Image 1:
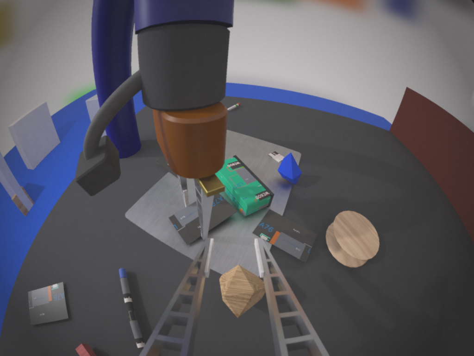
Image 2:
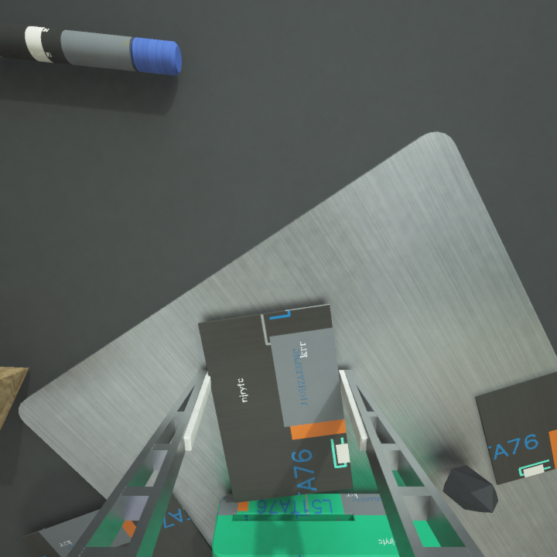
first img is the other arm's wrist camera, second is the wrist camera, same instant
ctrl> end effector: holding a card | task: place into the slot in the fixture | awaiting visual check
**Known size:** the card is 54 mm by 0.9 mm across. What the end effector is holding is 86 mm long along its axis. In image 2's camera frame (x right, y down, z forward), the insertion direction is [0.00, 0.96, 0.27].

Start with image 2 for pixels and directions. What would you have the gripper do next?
Swing the card's tail end 9° to the right and 6° nearer to the camera, pivoting on its tip. Then push it straight in.

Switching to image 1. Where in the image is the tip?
(225, 199)

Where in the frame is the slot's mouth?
(233, 196)

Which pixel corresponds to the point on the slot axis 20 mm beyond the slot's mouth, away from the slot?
(221, 201)

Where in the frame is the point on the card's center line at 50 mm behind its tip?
(198, 217)

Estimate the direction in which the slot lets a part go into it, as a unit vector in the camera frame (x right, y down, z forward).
[0.85, -0.30, 0.43]

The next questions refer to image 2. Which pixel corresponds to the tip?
(293, 495)

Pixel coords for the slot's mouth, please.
(293, 516)

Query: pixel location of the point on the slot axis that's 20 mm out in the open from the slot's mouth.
(293, 483)

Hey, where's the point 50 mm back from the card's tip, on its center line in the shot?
(276, 394)

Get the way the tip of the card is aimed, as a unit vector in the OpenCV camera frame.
[0.15, 0.97, 0.17]

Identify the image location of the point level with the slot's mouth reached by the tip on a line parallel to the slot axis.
(293, 517)

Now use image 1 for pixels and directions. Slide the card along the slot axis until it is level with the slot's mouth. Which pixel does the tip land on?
(233, 196)
